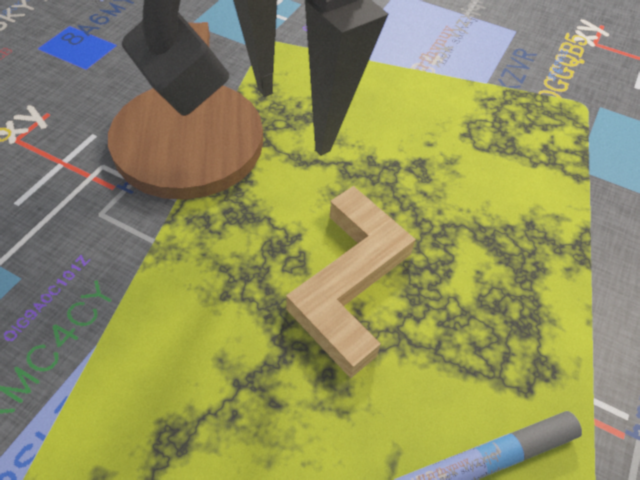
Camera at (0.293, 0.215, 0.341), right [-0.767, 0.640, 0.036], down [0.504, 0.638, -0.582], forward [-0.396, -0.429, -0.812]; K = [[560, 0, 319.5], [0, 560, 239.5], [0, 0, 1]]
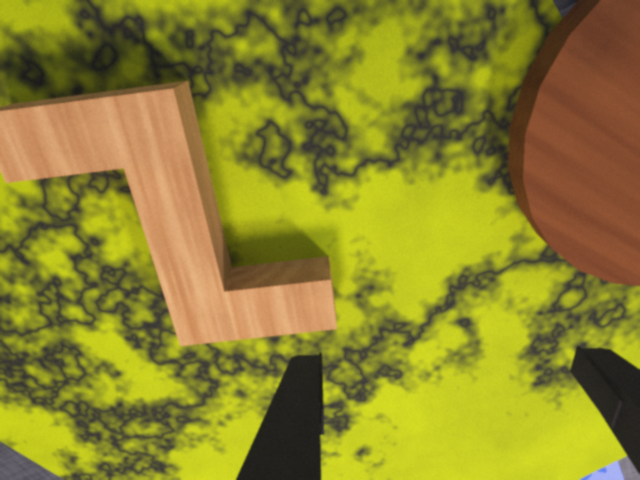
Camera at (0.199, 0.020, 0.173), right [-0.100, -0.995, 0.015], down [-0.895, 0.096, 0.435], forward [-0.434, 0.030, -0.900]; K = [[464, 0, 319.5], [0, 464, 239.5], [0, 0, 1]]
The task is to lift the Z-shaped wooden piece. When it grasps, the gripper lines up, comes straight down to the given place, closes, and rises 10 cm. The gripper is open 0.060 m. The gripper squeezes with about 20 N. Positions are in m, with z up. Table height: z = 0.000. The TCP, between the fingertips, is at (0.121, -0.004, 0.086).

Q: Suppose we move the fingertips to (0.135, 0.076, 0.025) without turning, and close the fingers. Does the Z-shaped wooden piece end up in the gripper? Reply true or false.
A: false

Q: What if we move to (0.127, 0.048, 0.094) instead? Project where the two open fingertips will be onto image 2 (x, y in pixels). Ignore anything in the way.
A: (87, 387) and (357, 380)

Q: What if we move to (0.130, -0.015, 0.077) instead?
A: (363, 307) and (603, 301)
